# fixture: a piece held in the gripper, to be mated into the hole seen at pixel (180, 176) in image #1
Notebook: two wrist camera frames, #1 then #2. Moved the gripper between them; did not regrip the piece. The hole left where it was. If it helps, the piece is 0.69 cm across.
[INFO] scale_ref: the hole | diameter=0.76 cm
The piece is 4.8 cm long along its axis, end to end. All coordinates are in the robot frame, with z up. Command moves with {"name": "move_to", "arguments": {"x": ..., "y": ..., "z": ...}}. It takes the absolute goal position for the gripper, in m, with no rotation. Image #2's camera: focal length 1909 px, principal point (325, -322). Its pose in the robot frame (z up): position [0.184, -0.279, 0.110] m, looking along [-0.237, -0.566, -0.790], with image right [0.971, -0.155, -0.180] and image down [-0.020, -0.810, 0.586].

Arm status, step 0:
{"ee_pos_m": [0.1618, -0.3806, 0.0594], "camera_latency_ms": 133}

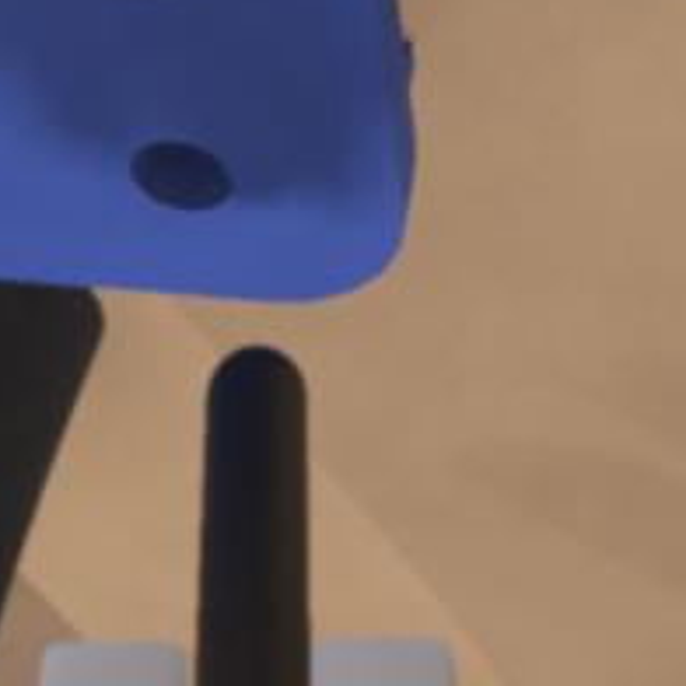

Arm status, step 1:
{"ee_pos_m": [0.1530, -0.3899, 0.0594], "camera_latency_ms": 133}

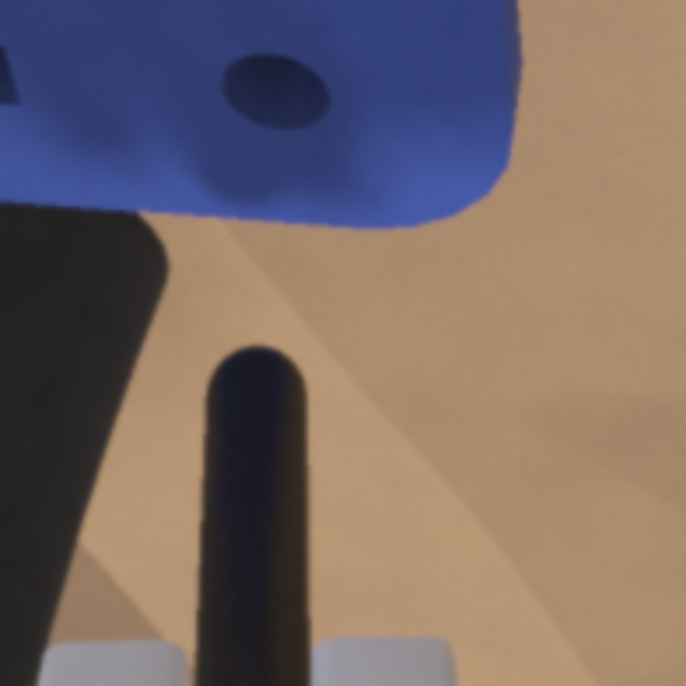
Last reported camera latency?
133 ms
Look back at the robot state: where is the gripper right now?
[0.1530, -0.3899, 0.0594]
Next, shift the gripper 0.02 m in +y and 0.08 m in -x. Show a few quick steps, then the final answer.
Now at [0.1530, -0.3899, 0.0594]
Move by [-0.0800, 0.0200, 0.0000]
x: 0.1530 - 0.0800 = 0.0730
y: -0.3899 + 0.0200 = -0.3699
z: 0.0594 + 0.0000 = 0.0594
Answer: {"name": "move_to", "arguments": {"x": 0.0730, "y": -0.3699, "z": 0.0594}}
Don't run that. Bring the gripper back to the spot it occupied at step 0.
{"name": "move_to", "arguments": {"x": 0.1618, "y": -0.3806, "z": 0.0594}}
